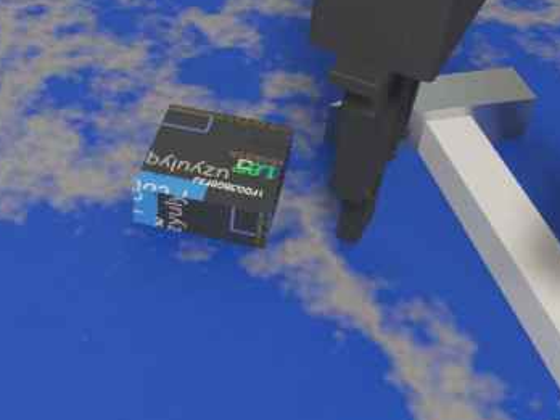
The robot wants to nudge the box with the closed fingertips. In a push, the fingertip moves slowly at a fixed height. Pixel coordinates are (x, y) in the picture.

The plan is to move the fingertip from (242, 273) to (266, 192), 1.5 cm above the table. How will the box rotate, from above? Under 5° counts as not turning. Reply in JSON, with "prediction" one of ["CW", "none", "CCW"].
{"prediction": "CCW"}

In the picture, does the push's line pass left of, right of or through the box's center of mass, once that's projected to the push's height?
Right of it
